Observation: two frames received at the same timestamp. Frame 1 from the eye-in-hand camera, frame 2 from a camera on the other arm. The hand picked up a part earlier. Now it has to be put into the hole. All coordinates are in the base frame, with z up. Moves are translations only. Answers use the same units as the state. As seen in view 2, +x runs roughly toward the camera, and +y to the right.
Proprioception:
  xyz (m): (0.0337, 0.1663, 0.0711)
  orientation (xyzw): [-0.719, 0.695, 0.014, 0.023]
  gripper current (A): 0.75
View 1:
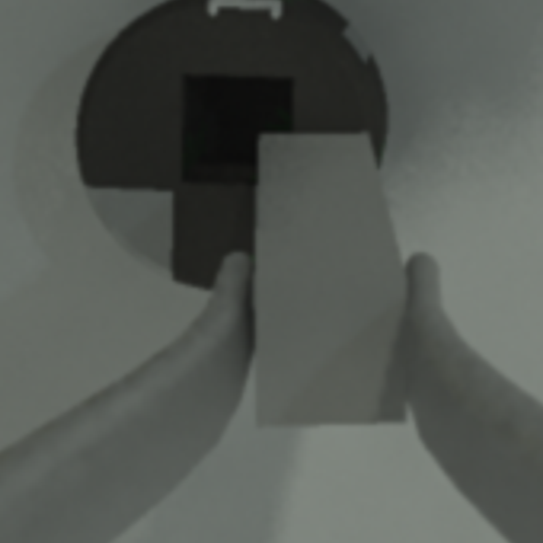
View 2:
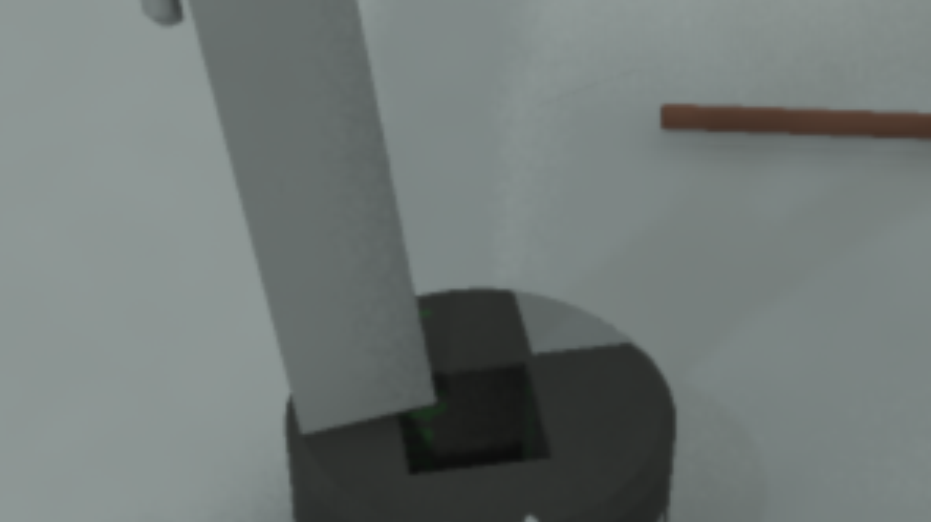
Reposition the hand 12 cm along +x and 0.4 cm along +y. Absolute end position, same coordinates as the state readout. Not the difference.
(0.1537, 0.1703, 0.0711)
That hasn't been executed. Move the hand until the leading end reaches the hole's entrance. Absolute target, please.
(0.0407, 0.1773, 0.0698)
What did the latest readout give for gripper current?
0.75 A
